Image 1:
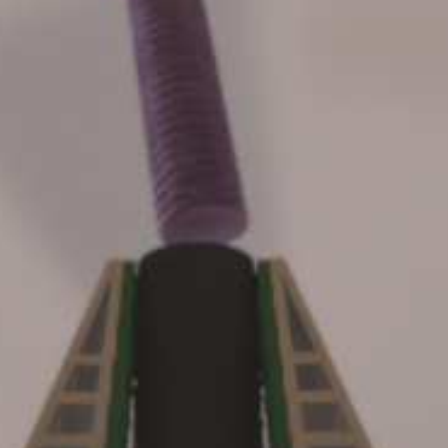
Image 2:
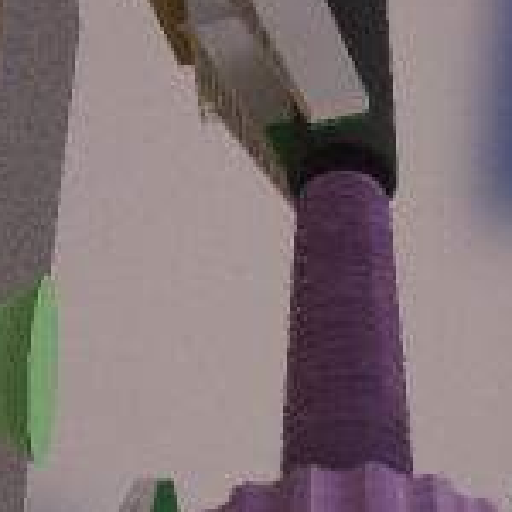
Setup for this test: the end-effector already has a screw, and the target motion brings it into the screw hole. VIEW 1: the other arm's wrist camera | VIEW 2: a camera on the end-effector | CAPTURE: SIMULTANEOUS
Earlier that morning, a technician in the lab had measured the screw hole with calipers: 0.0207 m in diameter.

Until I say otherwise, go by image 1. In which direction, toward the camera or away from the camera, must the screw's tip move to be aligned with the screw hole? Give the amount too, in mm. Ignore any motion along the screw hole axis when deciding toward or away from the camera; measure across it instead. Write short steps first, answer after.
Image 1: tip at (204, 232), screw hole at (196, 263)
Image 2: tip at (342, 208), screw hole at (342, 182)
Let g be the gap along the axis, d the offset away from image 1's camera, and s the offset to the right in image 1
s ≈ 1.7 mm
In image 1 it looks 6.2 mm out along the axis: 0.94 g - 0.35 d = 6.2
In image 2 it looks 0.0 mm across the axis (right is positive): 1.0 d + 0.01 s = 0.0
Solving: g = 6.6 mm, d = 0.0 mm
Answer: 0.0 mm

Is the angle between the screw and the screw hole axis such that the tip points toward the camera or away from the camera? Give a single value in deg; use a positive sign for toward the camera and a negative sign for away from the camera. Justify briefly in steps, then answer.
Tip at (204, 232)
50 mm back along its center line: (173, 48)
If it were straight, that would be at (201, 44)
The difference has a component of 1.3 px away from the camera
At about 2.56 px/mm, that's 1.3 / 2.56 = 0.5 mm
Its rear end leans asin(0.5 / 50) = 1° that way, so its tip points toward the camera
Answer: +1

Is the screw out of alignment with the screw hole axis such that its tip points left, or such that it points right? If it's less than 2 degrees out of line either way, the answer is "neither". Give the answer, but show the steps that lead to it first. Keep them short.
Tip at (204, 232)
50 mm back along its center line: (173, 48)
If it were straight, that would be at (201, 44)
The difference has a component of 28.5 px left
At about 4.04 px/mm, that's 28.5 / 4.04 = 7.1 mm
Its rear end leans asin(7.1 / 50) = 8° that way, so its tip points right
Answer: right

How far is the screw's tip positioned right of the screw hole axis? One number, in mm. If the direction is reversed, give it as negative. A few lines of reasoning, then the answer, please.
Tip at (204, 232), screw hole at (196, 263)
Gap along the axis ≈ 6.6 mm
Pushed straight in, it lands at (205, 263)
Its miss has a component of 8.5 px right
Scale that way ≈ 4.92 px/mm
Offset = 8.5 / 4.92 = 1.7 mm
Answer: +1.7
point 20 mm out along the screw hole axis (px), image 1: (195, 176)
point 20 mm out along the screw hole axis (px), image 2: (342, 246)
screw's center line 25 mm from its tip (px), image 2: (343, 280)
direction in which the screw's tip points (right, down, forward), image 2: [0.00, -0.62, 0.78]
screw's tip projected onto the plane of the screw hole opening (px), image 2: (342, 188)
